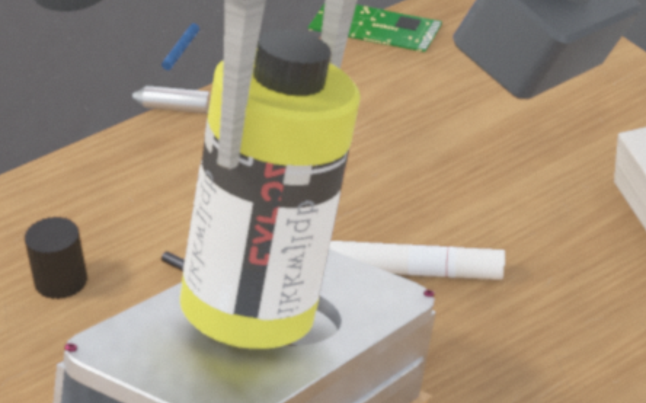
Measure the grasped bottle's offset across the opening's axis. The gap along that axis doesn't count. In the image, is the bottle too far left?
Yes

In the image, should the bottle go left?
No

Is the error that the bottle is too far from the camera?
No

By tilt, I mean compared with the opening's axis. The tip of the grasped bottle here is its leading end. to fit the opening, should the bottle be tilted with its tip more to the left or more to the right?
right

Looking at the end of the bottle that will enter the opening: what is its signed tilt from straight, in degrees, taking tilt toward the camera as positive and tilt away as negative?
-7°

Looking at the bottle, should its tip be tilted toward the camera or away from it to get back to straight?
toward
